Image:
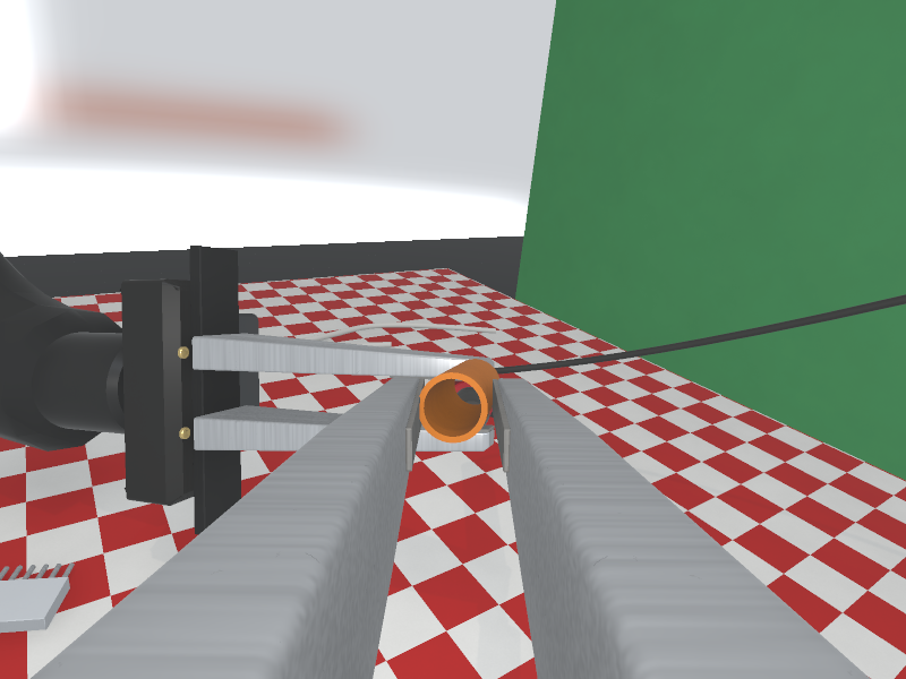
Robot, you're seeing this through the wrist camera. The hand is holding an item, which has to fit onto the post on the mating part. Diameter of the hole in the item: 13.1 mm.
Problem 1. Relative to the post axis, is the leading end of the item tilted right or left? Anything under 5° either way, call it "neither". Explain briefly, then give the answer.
Leading end at (475, 383)
50 mm back along its center line: (454, 405)
If it were straight, that would be at (481, 408)
The difference has a component of 26.9 px left
At about 4.35 px/mm, that's 26.9 / 4.35 = 6.2 mm
Its rear end leans asin(6.2 / 50) = 7° that way, so its leading end points right
Answer: Right
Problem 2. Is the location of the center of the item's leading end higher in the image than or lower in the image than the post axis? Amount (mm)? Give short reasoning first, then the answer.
Leading end at (475, 383), post at (471, 416)
Gap along the axis ≈ 6.0 mm
Pushed straight on, it lands at (474, 381)
Its miss has a component of 34.2 px toward the top of the picture
Scale that way ≈ 3.05 px/mm
Offset = 34.2 / 3.05 = 11.2 mm
Answer: Higher, 11.2 mm
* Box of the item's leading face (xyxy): [450, 358, 500, 408]
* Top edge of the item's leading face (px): (475, 358)
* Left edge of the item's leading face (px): (450, 383)
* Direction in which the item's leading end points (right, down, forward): [0.12, -0.01, 0.99]
